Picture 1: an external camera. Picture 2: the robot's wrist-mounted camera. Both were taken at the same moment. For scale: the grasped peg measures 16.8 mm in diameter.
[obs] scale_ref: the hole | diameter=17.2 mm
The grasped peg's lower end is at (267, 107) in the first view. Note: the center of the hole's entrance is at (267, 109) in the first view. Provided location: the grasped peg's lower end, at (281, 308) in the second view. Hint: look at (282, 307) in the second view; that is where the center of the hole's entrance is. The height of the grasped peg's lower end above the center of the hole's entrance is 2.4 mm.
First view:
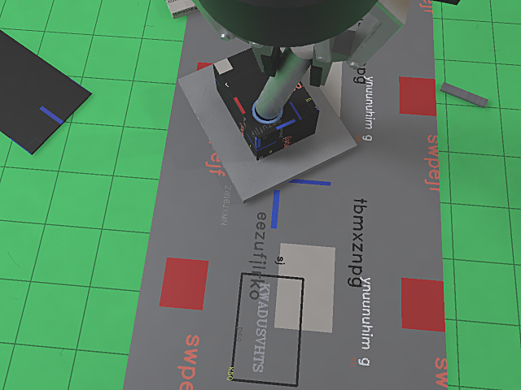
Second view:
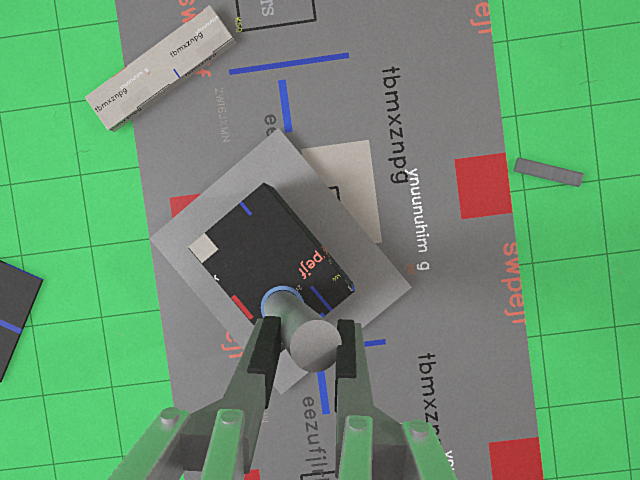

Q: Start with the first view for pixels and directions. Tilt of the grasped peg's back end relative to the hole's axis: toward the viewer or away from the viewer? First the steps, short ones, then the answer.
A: Tip at (267, 107)
50 mm back along its center line: (291, 67)
If it were straight, that would be at (268, 62)
The difference has a component of 2.7 px toward the viewer
At about 1.47 px/mm, that's 2.7 / 1.47 = 1.8 mm
Its back end leans asin(1.8 / 50) = 2° that way, so its tip points away from the viewer
So: Toward
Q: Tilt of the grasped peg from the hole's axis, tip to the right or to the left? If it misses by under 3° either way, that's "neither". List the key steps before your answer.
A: Tip at (267, 107)
50 mm back along its center line: (291, 67)
If it were straight, that would be at (268, 62)
The difference has a component of 23.3 px to the right
At about 1.75 px/mm, that's 23.3 / 1.75 = 13.3 mm
Its back end leans asin(13.3 / 50) = 15° that way, so its tip points to the left
So: Left
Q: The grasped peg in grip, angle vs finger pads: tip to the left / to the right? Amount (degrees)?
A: 16° left
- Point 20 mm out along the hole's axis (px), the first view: (267, 93)
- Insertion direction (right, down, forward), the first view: [0.01, 0.35, 0.94]
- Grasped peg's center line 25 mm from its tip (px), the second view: (290, 318)
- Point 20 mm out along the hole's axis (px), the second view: (276, 316)
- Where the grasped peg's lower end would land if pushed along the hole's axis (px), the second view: (282, 307)
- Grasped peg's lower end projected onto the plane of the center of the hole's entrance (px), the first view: (267, 109)
